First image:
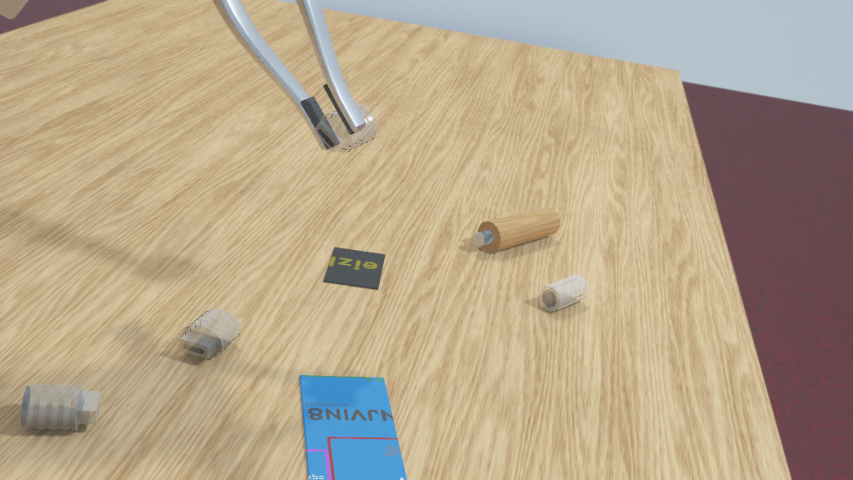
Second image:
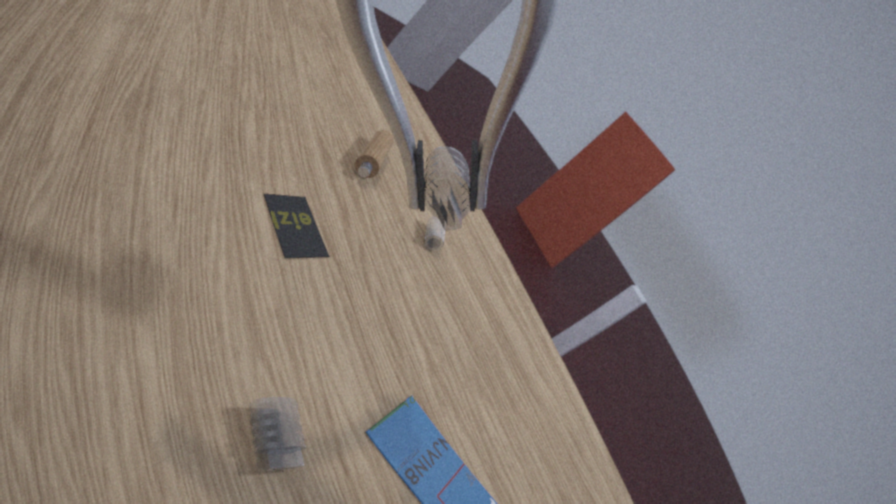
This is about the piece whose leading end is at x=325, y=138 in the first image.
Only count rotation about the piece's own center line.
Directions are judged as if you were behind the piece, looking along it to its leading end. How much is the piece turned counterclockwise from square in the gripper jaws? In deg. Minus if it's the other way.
-18

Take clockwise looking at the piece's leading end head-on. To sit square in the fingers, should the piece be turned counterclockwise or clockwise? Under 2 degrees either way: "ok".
clockwise

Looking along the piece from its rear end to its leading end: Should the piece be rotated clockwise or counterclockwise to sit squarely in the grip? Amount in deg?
18 degrees counterclockwise

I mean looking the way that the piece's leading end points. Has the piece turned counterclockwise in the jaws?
no
